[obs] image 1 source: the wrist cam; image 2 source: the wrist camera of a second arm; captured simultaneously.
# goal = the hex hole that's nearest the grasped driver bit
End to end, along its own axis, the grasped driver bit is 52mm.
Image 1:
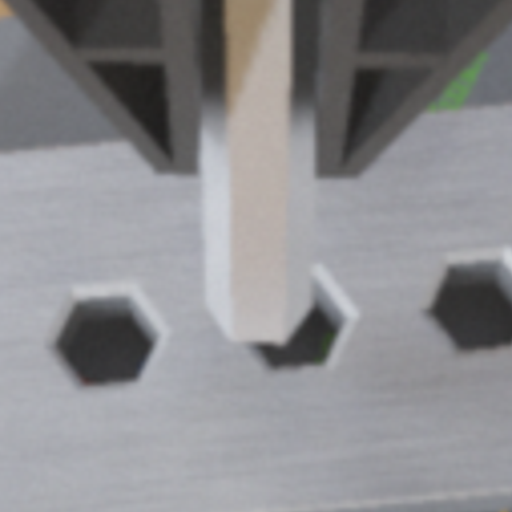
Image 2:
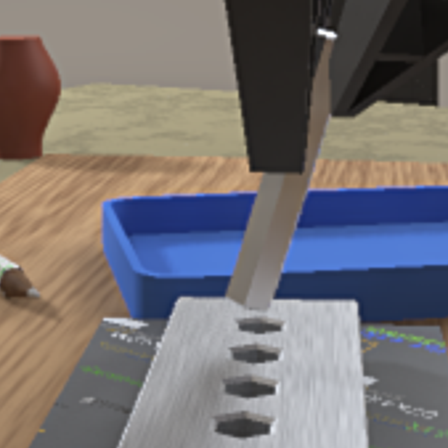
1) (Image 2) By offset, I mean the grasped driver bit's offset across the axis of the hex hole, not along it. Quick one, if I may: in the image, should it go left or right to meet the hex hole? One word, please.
right
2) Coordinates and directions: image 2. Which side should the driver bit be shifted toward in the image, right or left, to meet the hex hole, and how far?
Right, 1.5 mm
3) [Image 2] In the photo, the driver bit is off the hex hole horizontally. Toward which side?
The left side
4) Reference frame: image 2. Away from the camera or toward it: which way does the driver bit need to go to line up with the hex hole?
toward
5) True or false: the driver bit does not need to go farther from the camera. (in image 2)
True
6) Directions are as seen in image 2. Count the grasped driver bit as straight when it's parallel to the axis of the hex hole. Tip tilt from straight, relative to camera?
2° away from the camera.
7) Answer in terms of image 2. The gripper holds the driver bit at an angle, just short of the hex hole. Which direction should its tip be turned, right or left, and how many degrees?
Right, 16 degrees
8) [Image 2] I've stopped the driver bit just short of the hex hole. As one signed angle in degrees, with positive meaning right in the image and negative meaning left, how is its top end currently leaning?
16°
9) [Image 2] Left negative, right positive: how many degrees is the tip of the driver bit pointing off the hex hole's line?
-16°
